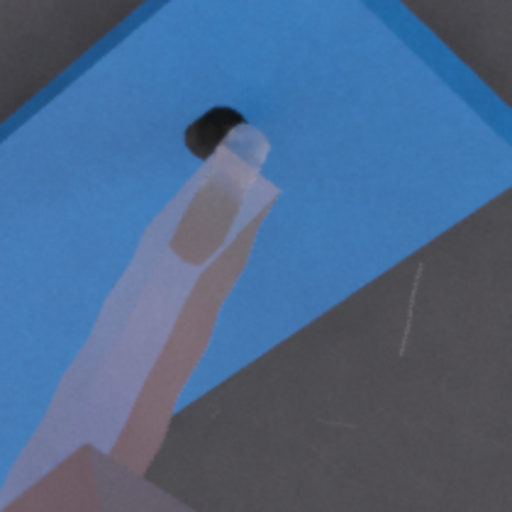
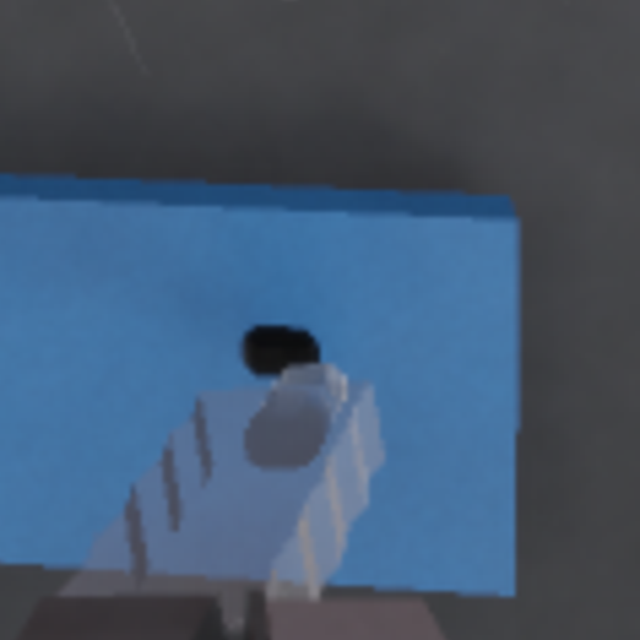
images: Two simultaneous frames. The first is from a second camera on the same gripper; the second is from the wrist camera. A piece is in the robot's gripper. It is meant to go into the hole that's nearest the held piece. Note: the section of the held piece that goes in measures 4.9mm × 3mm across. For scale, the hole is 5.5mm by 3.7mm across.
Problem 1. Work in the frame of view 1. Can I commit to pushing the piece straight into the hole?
No. Tilt the piece's tail end 8.7 degrees right and 9.5 degrees to the near side, pivoting on its leading end. Roll it 11.5 degrees clockwise, as seen from its tail end. Move the piece 2.2 mm left and 1.5 mm to the far side. Then slide it straight in.
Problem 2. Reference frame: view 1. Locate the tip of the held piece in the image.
(244, 146)
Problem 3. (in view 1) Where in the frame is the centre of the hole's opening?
(216, 134)
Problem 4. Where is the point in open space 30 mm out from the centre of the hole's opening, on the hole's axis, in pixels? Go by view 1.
(122, 441)
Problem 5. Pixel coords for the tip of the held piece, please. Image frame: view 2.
(313, 385)
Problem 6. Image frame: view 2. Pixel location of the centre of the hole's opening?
(280, 352)
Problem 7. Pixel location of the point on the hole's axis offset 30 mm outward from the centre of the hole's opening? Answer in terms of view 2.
(269, 597)
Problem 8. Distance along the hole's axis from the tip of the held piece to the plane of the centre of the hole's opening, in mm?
2.3 mm
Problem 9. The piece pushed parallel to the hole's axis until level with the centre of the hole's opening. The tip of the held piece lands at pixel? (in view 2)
(313, 370)
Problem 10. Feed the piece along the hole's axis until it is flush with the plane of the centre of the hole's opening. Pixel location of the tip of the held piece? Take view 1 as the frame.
(248, 128)
